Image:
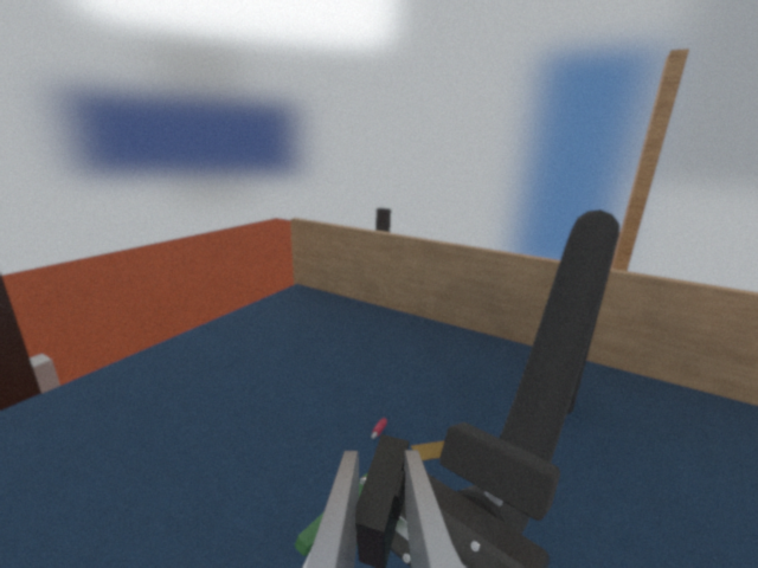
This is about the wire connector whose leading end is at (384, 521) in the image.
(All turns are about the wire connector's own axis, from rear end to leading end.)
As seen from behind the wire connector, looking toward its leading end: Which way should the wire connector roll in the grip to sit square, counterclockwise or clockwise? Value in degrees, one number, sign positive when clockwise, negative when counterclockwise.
-18
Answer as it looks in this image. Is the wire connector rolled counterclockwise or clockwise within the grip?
clockwise
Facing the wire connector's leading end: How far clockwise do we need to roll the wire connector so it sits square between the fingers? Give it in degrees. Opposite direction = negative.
18
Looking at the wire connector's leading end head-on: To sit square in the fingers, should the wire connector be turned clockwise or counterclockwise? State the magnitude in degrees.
clockwise, 18 degrees
